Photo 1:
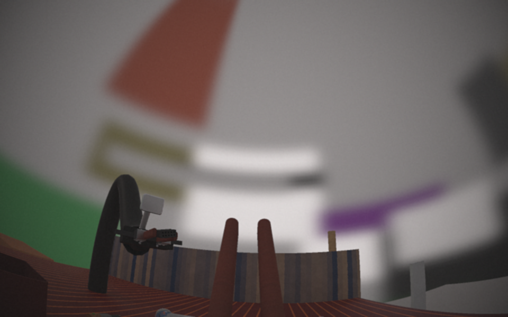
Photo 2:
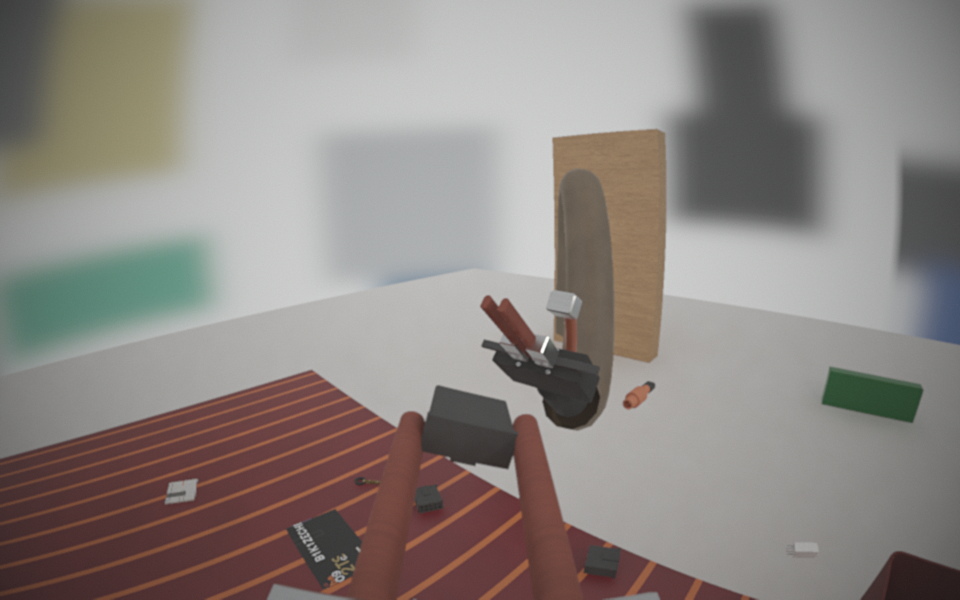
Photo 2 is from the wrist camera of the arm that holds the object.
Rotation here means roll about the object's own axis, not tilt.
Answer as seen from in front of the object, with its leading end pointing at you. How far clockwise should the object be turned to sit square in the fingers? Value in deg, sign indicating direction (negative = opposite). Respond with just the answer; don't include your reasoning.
13
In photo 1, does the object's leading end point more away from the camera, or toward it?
toward
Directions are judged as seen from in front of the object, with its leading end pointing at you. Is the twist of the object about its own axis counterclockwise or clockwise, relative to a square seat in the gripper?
counterclockwise
